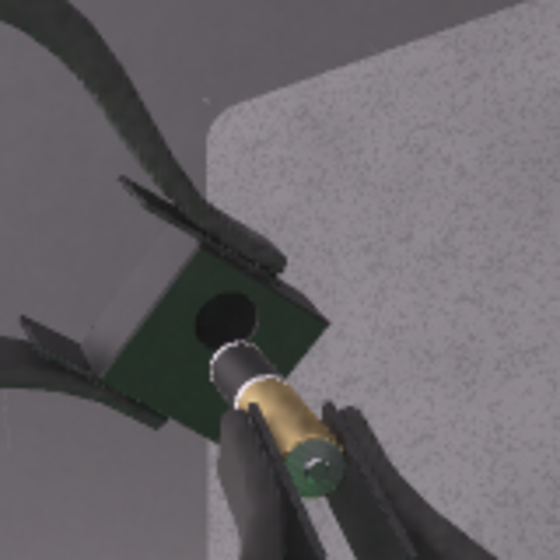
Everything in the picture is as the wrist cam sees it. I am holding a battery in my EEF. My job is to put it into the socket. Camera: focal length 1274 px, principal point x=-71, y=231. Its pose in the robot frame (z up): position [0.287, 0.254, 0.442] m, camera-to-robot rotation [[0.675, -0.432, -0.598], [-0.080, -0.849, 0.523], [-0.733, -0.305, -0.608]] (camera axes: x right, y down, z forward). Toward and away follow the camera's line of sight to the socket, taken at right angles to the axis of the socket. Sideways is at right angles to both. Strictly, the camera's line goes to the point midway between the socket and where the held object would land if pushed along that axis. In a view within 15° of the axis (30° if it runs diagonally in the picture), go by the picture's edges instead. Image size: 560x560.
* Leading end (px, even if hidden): x=237, y=367
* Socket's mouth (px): x=226, y=322
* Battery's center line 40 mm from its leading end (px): x=306, y=457
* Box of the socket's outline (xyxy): [196, 293, 257, 350]
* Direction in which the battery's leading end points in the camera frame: [-0.03, -0.24, 0.97]
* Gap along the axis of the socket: 29 mm
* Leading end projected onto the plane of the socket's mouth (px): x=187, y=299

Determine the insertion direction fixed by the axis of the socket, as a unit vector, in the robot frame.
[-0.47, 0.81, -0.35]

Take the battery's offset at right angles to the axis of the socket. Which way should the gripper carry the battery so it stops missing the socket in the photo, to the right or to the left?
It should carry it to the right.

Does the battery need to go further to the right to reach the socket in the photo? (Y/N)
Y

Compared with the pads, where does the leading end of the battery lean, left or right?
Left

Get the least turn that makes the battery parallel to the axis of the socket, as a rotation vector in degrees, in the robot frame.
[9, 3, -4]

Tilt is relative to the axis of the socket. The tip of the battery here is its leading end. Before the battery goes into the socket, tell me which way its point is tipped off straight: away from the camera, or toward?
Away

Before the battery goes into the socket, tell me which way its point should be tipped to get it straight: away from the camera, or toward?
Toward

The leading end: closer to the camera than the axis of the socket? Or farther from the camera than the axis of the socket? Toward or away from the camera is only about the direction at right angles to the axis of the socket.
Closer

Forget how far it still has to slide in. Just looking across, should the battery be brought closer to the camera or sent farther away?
farther away

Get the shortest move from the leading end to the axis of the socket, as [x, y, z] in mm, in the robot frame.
[1.9, -3.1, -10.0]
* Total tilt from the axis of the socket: 10.0 deg
